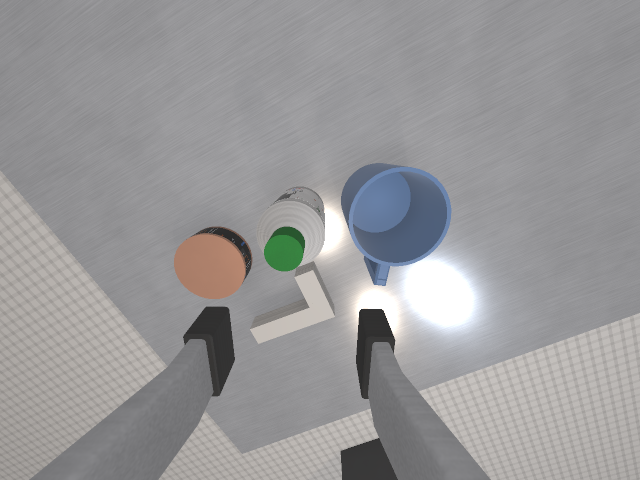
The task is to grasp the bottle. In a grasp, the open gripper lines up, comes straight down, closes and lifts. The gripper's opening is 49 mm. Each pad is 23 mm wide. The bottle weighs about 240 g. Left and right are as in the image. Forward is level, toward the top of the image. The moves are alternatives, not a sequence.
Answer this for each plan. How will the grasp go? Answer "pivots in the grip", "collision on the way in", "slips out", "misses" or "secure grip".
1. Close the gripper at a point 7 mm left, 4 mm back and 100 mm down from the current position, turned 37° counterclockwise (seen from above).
secure grip
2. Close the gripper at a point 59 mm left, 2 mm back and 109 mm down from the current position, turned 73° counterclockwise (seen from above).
misses
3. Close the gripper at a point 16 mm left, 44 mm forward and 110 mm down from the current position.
misses
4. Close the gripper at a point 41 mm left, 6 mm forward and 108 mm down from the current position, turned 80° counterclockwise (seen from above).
slips out
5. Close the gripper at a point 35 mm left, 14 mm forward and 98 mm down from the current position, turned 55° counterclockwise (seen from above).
slips out
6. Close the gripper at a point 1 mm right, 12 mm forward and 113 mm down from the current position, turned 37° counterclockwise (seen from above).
collision on the way in
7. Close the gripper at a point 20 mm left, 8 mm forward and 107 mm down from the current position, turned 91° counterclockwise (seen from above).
secure grip
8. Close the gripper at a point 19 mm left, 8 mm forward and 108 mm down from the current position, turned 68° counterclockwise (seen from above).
secure grip
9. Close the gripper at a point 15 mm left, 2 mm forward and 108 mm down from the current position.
secure grip
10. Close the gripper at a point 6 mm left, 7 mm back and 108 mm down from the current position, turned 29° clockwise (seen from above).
collision on the way in
